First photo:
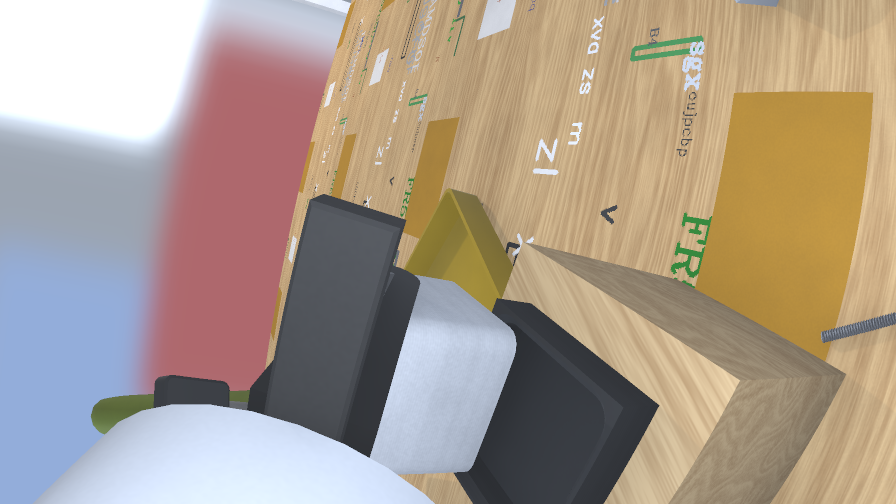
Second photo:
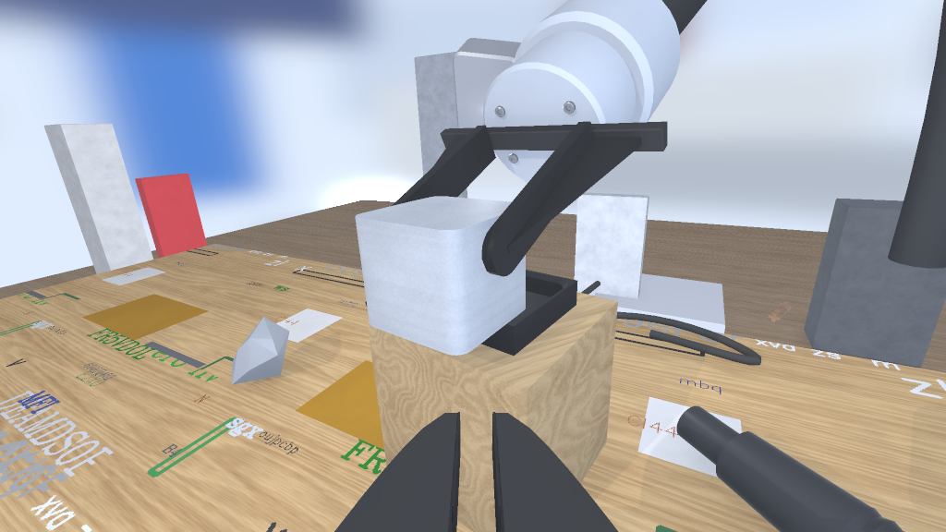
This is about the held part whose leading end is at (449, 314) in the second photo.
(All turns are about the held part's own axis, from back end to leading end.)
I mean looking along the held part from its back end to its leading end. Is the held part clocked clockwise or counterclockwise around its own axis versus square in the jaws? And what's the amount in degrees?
counterclockwise, 3°
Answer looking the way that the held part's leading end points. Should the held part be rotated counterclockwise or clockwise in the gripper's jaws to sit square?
clockwise
